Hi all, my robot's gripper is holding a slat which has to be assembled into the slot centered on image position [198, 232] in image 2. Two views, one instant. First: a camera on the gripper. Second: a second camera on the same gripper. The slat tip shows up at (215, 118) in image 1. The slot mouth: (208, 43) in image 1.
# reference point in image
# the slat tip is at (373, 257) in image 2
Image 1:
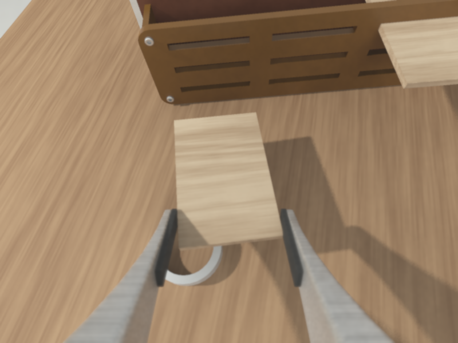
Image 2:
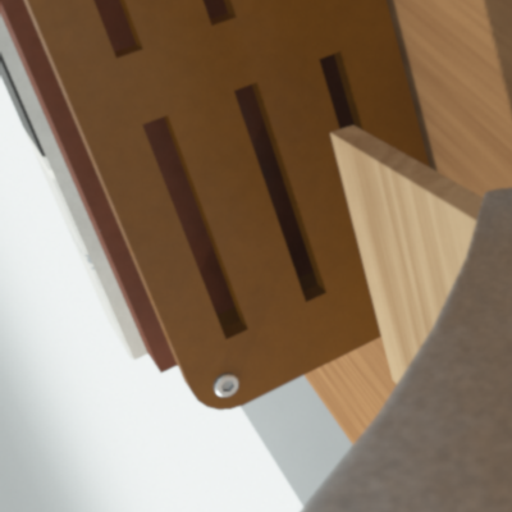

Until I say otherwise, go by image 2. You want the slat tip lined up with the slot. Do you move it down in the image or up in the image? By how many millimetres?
Down, 3.8 mm
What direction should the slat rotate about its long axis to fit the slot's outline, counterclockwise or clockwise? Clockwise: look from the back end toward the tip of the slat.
Counterclockwise
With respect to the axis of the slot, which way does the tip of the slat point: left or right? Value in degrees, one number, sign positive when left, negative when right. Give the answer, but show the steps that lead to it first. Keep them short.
Tip at (373, 257)
20 mm back along its center line: (430, 304)
If it were straight, that would be at (440, 310)
The difference has a component of 9.0 px left
At about 7.32 px/mm, that's 9.0 / 7.32 = 1.2 mm
Its back end leans asin(1.2 / 20) = 3° that way, so its tip points right
Answer: -3
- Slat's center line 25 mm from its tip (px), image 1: (221, 162)
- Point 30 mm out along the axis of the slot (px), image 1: (210, 91)
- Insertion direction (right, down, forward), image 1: [-0.05, -0.89, 0.46]
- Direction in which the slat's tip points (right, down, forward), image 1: [-0.12, -0.86, 0.50]
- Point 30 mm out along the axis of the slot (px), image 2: (264, 302)
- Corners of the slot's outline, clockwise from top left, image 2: (142, 124), (168, 115), (248, 329), (226, 339)
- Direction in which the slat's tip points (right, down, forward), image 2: [-0.49, -0.27, 0.83]
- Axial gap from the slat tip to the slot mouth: 32.1 mm
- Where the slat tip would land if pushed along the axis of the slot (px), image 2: (290, 191)
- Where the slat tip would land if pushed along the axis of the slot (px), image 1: (213, 68)
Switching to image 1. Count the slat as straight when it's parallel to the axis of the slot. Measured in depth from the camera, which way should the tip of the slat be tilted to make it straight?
Toward the camera
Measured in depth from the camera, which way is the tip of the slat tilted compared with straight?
Away from the camera
